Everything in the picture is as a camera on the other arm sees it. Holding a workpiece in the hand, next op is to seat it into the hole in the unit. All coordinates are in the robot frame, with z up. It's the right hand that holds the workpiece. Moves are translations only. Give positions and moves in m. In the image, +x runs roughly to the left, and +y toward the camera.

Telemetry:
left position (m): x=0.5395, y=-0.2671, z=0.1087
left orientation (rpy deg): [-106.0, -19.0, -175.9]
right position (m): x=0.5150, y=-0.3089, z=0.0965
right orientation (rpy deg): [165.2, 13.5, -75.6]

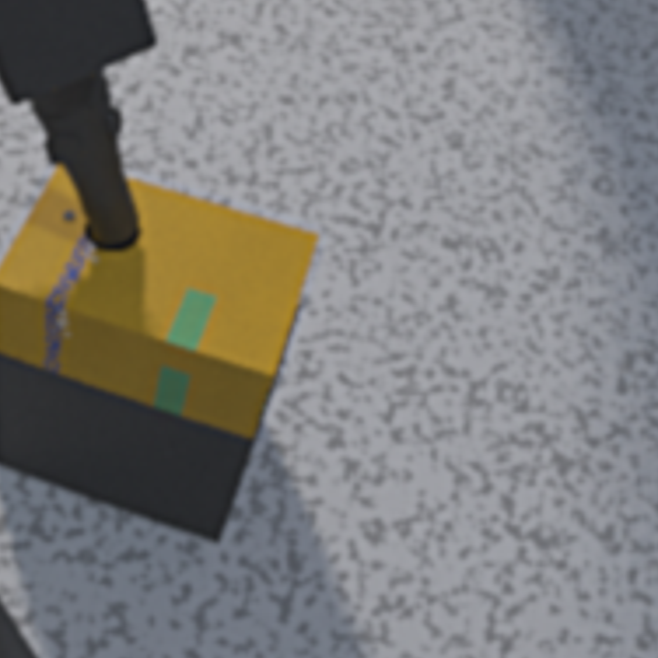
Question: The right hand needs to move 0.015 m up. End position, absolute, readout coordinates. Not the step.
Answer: x=0.5150, y=-0.3089, z=0.1115

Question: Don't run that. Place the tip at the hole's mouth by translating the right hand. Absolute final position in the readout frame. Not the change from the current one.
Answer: x=0.5153, y=-0.3109, z=0.0936

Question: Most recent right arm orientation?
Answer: [165.2, 13.5, -75.6]
